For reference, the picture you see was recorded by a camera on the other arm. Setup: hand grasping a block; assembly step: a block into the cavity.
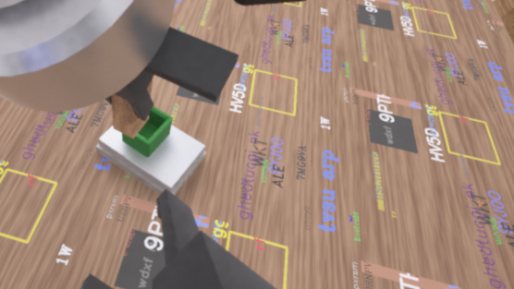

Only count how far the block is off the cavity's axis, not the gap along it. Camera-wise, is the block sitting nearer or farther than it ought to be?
nearer
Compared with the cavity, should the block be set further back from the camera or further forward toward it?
Further back
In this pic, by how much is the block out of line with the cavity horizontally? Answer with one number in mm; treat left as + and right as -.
+14 mm
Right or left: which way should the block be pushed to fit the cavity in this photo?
It should be pushed to the right.
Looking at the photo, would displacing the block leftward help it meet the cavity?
No
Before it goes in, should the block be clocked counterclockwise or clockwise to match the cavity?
clockwise
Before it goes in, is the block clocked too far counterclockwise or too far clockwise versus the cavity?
counterclockwise
